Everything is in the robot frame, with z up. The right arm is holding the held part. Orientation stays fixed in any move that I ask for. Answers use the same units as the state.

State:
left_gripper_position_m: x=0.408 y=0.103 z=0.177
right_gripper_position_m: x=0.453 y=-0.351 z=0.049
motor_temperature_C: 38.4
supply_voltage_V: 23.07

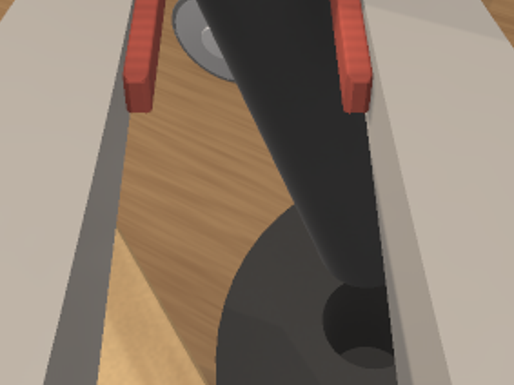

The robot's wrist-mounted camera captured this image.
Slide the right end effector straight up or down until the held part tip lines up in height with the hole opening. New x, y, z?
x=0.453 y=-0.351 z=0.031

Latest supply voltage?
23.07 V
